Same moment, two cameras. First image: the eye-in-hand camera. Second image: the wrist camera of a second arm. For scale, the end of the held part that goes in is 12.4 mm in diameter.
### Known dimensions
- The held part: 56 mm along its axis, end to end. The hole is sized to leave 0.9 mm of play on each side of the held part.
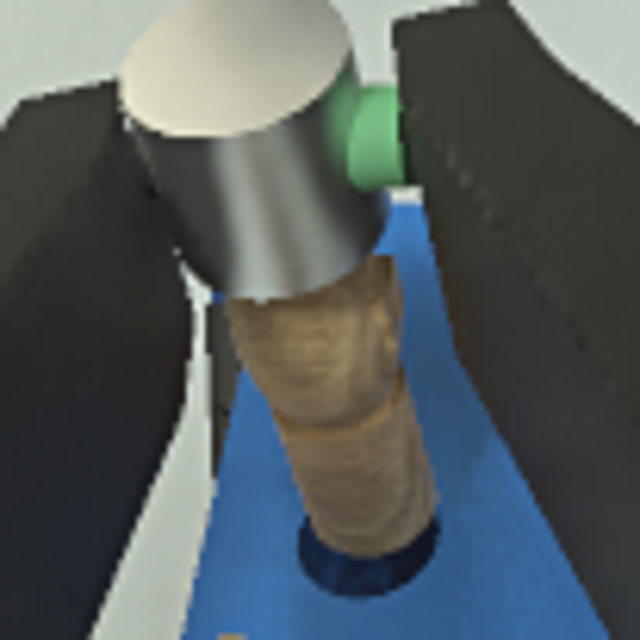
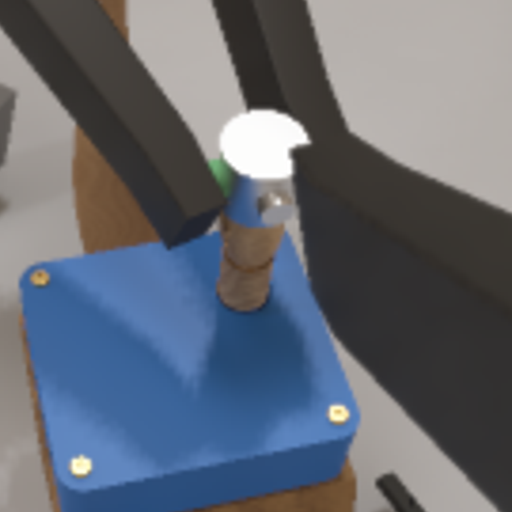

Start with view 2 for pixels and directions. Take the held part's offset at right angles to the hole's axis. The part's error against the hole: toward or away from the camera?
Toward

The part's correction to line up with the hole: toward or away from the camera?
Away

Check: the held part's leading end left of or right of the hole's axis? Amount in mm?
0 mm

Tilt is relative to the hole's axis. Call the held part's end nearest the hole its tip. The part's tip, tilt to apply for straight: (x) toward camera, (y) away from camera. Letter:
x

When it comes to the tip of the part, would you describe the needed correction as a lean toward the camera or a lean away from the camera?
Toward
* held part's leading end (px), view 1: [374, 506]
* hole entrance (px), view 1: [367, 536]
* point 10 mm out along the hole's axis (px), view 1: [344, 477]
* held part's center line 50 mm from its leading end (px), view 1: [251, 116]
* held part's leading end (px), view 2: [242, 290]
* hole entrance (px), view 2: [243, 290]
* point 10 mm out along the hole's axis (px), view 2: [247, 267]
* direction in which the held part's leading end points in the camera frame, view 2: [0.00, 0.55, 0.83]
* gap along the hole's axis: 3 mm
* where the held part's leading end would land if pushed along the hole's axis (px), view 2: [241, 296]
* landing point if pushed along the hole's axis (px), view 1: [380, 522]

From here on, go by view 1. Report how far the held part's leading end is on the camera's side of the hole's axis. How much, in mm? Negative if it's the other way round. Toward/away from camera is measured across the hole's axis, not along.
-1

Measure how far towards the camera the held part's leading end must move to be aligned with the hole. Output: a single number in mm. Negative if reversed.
1

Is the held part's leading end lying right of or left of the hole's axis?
right

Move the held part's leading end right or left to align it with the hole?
left
